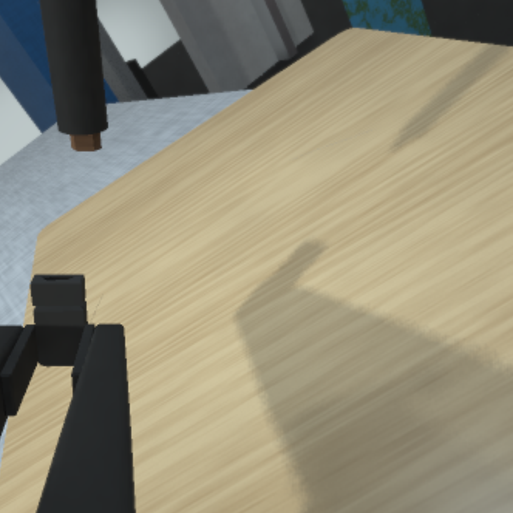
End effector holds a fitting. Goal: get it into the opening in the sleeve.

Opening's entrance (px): (57, 277)
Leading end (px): (85, 149)
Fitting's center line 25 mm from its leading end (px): (71, 33)
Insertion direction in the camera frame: [-0.02, 0.91, 0.42]
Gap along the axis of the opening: 28.4 mm
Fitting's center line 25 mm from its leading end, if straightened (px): (78, 32)
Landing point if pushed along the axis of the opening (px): (93, 262)

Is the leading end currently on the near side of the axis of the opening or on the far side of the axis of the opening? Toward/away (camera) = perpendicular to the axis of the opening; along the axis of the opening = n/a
Far side

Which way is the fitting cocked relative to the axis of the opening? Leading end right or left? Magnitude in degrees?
Right, 3°

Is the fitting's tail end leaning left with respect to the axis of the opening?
Yes

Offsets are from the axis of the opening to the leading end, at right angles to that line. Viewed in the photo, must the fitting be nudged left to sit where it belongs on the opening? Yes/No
Yes

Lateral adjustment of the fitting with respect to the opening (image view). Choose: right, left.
Left

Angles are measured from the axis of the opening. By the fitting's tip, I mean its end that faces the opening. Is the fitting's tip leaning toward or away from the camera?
It's leaning away from the camera.

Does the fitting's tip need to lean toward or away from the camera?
It needs to lean toward the camera.
